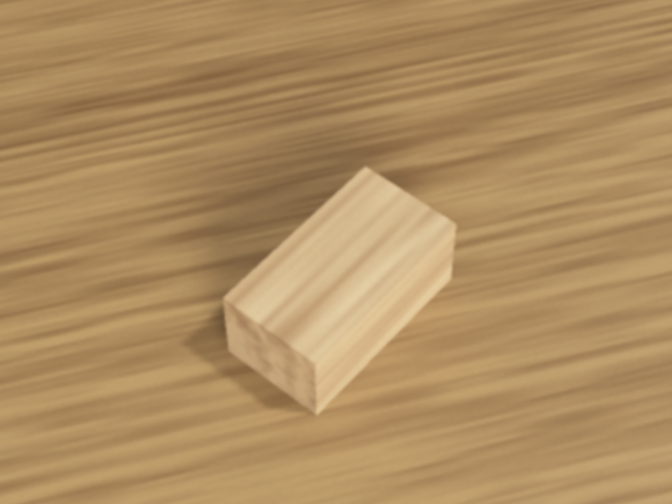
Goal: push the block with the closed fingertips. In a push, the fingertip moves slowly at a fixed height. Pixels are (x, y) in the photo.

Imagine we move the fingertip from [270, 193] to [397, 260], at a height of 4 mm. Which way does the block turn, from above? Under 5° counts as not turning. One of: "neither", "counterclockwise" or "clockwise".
clockwise
